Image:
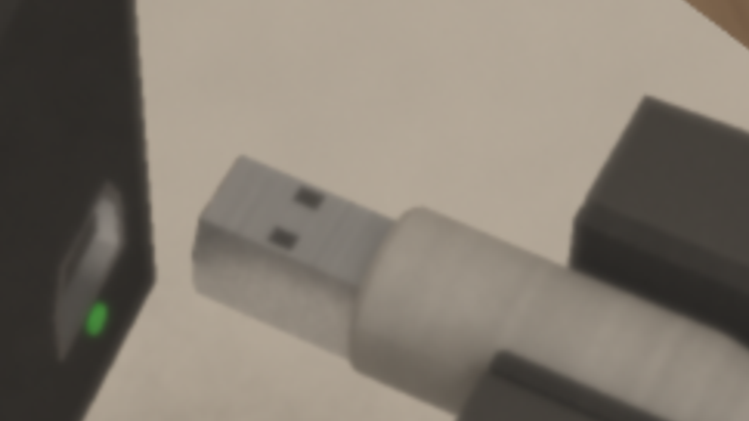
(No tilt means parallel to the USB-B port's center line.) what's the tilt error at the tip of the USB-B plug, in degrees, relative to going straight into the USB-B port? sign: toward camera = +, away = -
-2°

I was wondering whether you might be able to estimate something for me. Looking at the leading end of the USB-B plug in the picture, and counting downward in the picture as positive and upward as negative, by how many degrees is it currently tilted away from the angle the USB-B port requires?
-4°

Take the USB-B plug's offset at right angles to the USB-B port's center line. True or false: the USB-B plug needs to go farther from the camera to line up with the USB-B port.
False

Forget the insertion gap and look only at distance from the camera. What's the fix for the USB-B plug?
Move it toward the camera.

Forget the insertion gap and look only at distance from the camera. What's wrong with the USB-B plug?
Too far from the camera.

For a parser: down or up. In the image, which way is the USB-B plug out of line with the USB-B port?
up

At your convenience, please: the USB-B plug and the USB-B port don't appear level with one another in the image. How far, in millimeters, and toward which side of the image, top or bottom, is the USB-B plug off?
Toward the top, 5.7 mm
